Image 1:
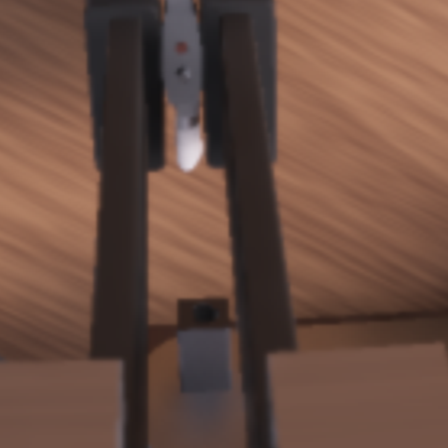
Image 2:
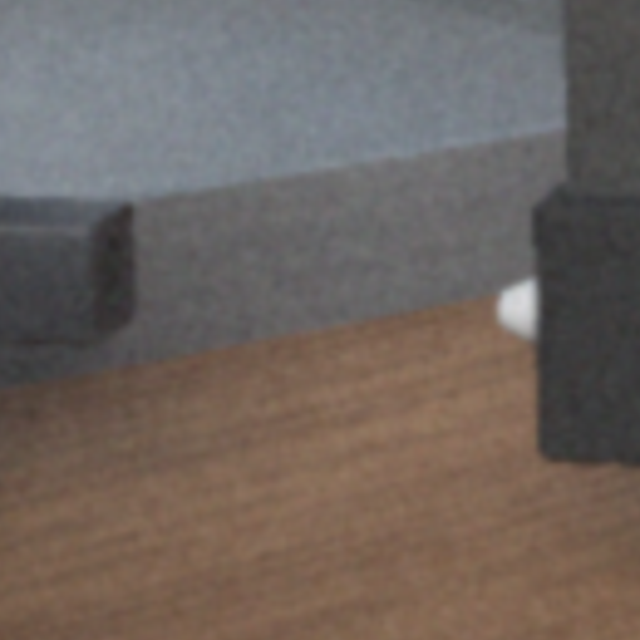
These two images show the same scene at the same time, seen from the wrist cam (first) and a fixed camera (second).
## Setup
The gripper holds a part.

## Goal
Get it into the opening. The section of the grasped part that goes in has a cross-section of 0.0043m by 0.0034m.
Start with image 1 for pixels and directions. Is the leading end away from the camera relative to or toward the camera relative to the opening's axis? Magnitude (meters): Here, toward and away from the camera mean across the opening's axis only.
Away, 0.0017 m

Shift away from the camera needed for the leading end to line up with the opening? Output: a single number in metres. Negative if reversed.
-0.0017

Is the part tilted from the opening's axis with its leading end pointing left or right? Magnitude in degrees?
0 degrees
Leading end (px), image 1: (186, 165)
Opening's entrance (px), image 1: (203, 313)
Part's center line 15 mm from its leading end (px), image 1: (182, 70)
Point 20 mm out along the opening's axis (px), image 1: (198, 199)
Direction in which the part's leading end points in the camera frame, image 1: [0.03, 0.91, 0.40]
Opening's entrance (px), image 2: (113, 272)
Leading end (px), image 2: (504, 309)
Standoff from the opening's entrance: 0.0245 m
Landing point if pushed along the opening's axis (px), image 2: (123, 293)
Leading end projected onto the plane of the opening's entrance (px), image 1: (191, 306)
